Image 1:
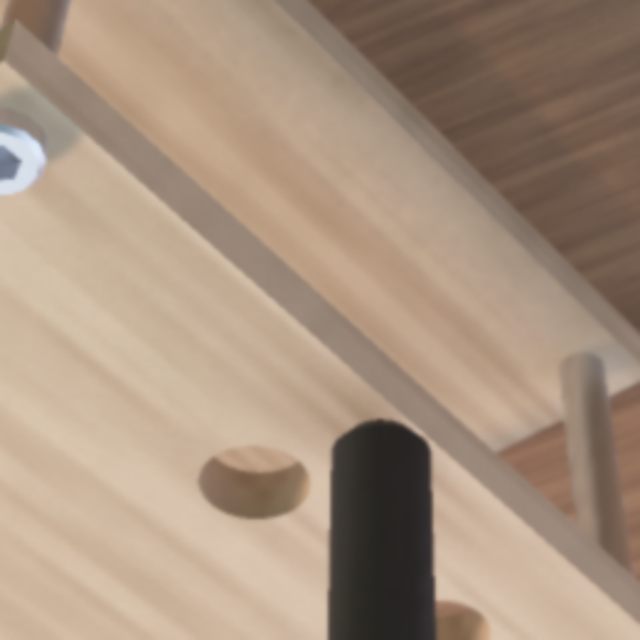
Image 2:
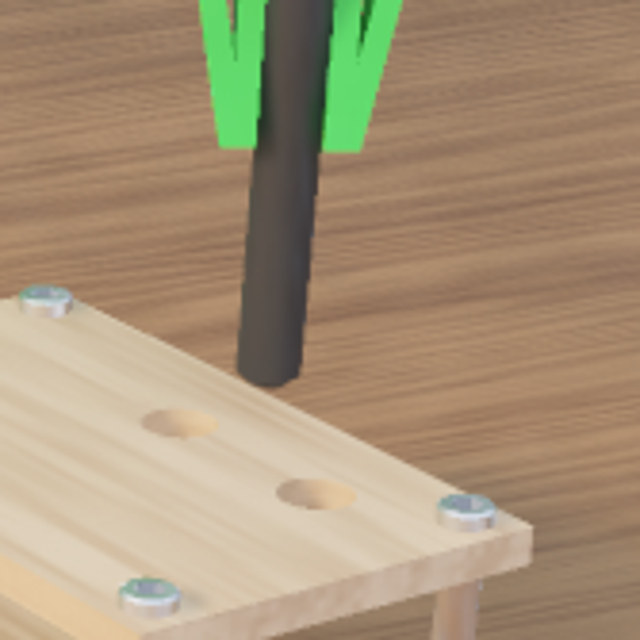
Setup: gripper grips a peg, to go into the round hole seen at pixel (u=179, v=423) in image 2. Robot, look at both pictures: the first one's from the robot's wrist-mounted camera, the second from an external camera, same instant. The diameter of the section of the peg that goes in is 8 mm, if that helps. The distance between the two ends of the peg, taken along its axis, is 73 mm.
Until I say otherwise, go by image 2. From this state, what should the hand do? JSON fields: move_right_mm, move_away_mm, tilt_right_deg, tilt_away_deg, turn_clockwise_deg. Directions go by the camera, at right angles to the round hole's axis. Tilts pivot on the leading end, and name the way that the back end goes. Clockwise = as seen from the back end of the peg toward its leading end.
{"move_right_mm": -10.2, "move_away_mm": -9.6, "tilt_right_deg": 0, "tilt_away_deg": 7, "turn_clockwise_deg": 0}
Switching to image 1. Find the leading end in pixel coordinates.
[381, 437]
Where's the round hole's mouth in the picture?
[254, 483]
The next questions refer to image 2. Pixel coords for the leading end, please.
[267, 378]
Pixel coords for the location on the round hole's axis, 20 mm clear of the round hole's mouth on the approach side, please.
[189, 266]
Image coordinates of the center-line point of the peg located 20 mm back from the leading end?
[280, 230]
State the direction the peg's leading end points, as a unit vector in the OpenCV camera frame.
[0.02, 0.82, 0.57]
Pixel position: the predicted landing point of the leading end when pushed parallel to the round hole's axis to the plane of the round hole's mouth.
[266, 398]
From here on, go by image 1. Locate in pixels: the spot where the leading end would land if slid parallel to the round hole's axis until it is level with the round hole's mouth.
[381, 410]
